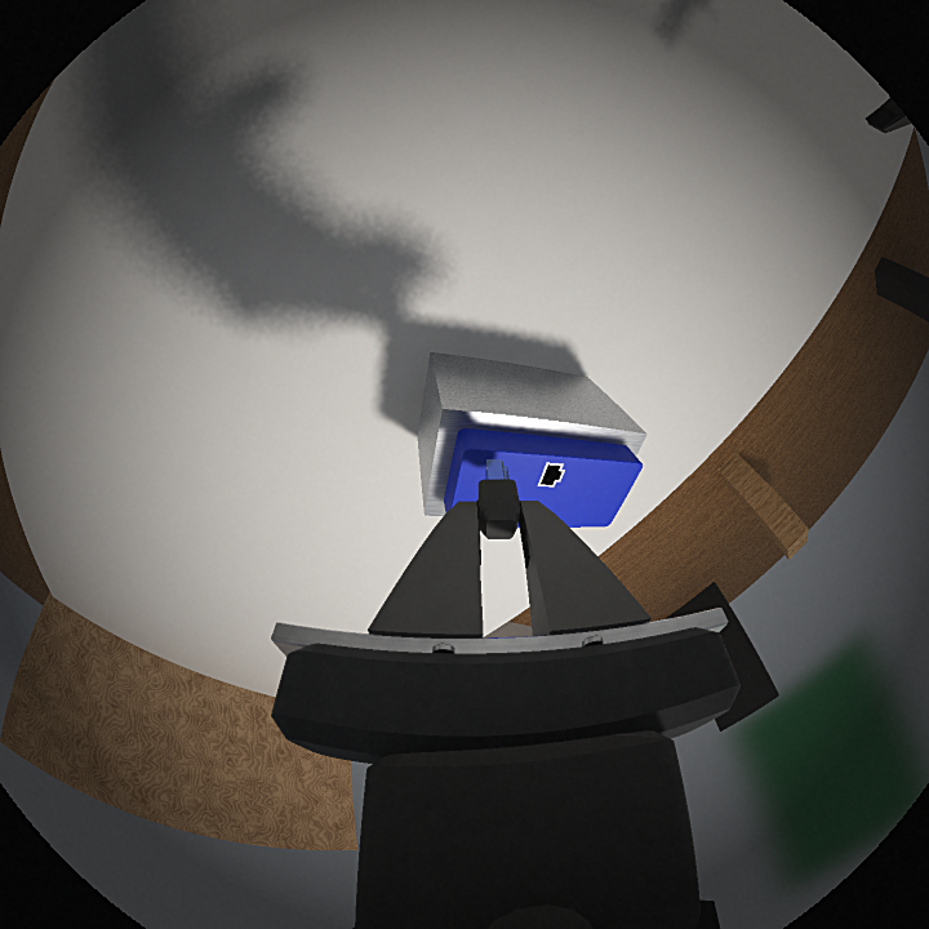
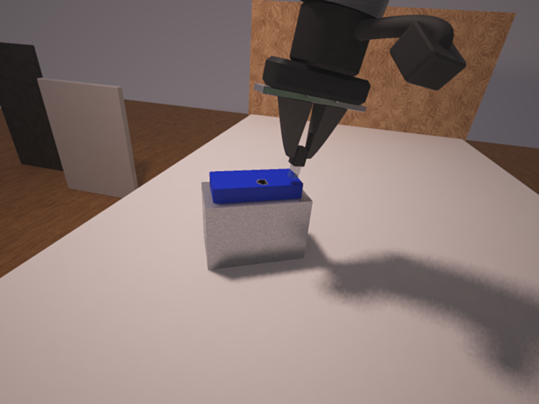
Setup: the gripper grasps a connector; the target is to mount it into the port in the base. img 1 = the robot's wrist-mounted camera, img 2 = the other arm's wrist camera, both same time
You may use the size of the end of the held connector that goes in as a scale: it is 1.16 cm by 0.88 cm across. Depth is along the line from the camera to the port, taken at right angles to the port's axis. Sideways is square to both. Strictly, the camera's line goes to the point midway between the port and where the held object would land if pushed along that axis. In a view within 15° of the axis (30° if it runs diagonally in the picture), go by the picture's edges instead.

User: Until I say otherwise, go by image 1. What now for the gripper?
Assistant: Tilt the connector's rear end 7 deg right and 5 deg away from the camera, pivoting on its leading end. Turn it 11 deg clockwise, as seen from its rear end. Move the connector 22.3 mm right and 23.8 mm away from the camera. Then slide it straight in.
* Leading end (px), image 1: [493, 470]
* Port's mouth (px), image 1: [550, 475]
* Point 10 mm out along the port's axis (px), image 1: [557, 488]
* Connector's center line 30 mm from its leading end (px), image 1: [499, 519]
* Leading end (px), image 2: [292, 177]
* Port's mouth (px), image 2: [262, 182]
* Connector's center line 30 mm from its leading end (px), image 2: [299, 151]
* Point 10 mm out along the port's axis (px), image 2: [263, 173]
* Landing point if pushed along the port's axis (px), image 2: [292, 182]
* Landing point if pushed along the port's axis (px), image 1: [490, 460]
